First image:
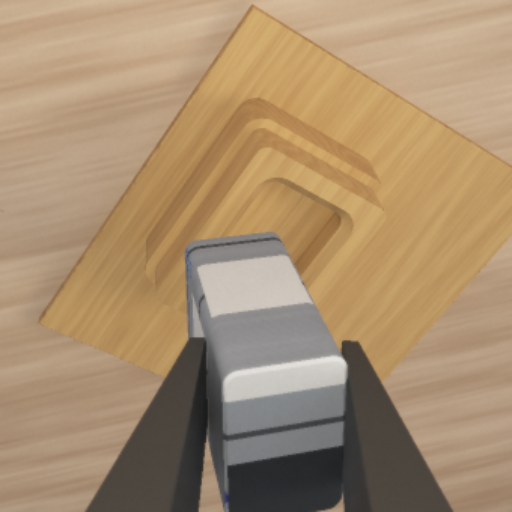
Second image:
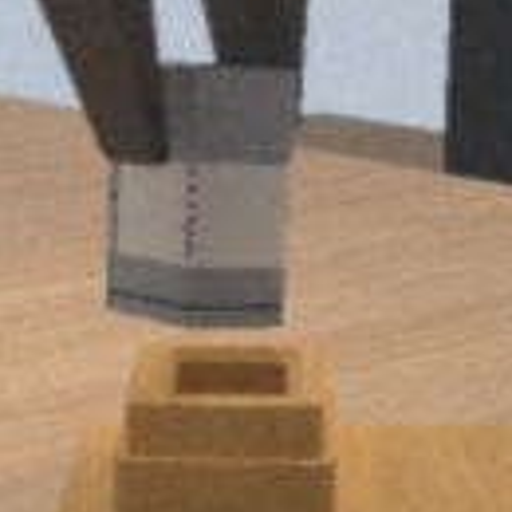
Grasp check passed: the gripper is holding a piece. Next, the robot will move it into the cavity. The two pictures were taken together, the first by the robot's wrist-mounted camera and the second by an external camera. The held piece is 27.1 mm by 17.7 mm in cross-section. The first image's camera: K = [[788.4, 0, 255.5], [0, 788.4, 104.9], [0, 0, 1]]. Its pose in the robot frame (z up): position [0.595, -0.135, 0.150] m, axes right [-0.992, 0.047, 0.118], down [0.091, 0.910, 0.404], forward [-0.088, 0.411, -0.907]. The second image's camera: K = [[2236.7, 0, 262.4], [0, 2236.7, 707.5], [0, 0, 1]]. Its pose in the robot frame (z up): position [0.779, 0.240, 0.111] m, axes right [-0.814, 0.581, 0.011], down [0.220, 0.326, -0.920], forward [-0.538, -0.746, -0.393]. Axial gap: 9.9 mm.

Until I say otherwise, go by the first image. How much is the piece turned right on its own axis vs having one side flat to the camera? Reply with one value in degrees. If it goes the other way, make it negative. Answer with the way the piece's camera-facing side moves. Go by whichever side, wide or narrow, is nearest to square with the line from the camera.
16

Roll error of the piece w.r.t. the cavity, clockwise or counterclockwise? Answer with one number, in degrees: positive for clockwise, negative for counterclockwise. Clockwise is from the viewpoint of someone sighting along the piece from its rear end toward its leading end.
-34

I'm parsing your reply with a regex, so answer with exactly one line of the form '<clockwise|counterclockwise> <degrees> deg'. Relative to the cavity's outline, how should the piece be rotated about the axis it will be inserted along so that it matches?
clockwise 34 deg

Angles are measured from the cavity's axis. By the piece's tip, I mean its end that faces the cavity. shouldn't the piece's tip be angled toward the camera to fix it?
yes

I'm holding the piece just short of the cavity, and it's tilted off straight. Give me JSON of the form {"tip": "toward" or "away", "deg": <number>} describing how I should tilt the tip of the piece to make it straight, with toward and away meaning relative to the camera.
{"tip": "toward", "deg": 4}

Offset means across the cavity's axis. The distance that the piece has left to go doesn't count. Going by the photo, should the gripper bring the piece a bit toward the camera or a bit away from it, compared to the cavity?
A bit toward the camera, 0.9 mm.

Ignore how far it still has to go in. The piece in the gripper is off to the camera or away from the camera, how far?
Away from the camera, 0.9 mm.
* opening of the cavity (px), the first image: (270, 256)
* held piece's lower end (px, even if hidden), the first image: (233, 300)
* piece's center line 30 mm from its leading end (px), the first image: (272, 409)
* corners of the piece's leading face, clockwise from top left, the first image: (186, 242), (277, 231), (277, 353), (191, 365)
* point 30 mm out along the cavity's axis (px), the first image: (295, 363)
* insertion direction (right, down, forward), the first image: [-0.12, -0.40, 0.91]
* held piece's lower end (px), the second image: (192, 318)
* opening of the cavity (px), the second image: (229, 371)
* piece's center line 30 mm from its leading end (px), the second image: (201, 116)
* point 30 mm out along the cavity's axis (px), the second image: (230, 179)
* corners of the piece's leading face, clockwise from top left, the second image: (103, 308), (195, 308), (284, 327), (189, 329)
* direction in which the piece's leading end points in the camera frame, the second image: [-0.05, 0.96, 0.27]
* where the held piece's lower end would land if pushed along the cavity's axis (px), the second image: (192, 381)
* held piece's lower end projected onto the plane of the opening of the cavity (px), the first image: (229, 268)

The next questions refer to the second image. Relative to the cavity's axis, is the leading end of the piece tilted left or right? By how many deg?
left, 3°

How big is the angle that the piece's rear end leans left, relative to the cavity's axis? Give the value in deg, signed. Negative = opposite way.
-3

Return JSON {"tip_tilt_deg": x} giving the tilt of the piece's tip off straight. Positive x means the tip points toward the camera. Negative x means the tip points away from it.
{"tip_tilt_deg": 7}

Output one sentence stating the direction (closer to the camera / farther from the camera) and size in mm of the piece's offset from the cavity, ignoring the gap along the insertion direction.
The piece is 6.1 mm closer to the camera.

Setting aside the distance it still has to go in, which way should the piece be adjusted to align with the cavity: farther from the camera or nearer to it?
Farther
